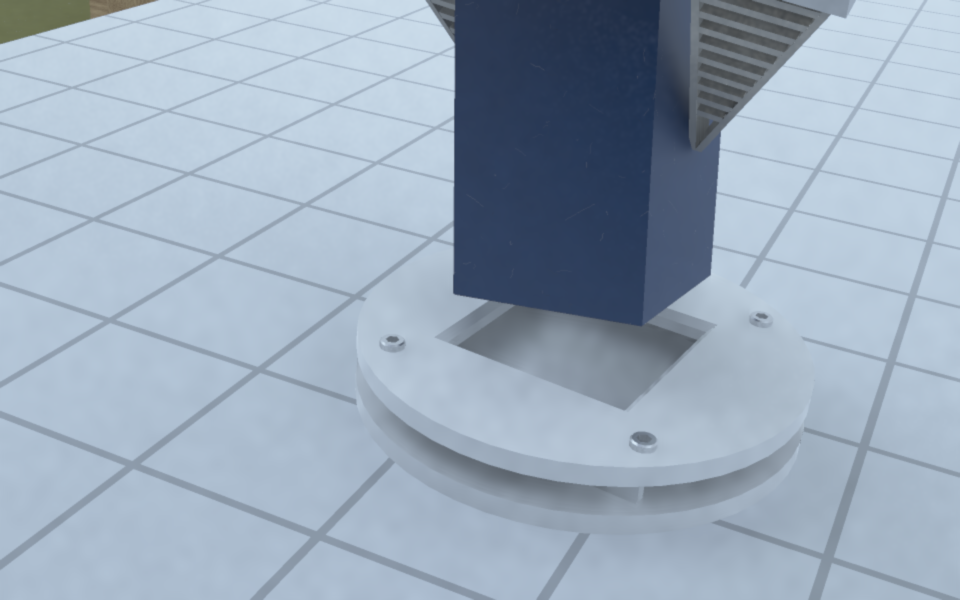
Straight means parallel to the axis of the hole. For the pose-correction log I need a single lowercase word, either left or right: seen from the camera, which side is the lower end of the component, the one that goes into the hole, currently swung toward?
right

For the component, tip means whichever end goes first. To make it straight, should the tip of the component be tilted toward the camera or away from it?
The tip should be tilted 10° away from the camera.

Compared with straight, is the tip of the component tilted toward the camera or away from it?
The tip is tilted 10° toward the camera.

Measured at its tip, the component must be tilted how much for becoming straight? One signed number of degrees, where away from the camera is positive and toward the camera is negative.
+10°
